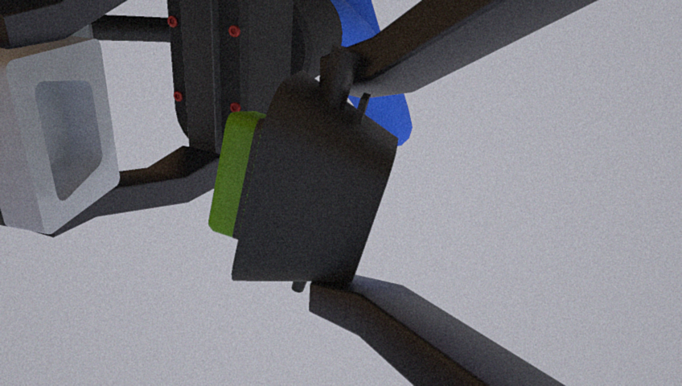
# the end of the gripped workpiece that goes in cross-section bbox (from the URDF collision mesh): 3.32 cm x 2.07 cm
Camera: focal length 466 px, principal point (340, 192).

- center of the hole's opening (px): (73, 134)
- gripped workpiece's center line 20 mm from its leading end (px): (302, 185)
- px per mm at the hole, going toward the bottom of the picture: 3.6
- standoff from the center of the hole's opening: 47.2 mm
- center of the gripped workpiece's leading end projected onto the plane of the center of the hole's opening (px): (67, 136)
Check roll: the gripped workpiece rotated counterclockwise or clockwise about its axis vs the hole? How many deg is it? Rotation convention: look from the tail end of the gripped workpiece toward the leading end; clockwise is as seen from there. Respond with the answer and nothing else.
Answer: 5° clockwise
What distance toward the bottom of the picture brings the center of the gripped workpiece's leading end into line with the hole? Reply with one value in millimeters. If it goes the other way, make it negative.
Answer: -0.8
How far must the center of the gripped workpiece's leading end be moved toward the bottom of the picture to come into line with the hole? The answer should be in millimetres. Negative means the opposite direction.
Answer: -0.8
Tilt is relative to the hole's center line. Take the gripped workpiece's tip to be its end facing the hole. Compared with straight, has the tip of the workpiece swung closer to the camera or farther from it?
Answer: closer
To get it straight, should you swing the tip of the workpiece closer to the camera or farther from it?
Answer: farther
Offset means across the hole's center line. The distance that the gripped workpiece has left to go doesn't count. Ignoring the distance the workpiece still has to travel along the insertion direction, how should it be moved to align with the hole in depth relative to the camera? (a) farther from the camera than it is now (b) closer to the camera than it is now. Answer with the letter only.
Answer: a
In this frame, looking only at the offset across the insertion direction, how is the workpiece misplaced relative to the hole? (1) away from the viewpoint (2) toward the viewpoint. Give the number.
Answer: 2
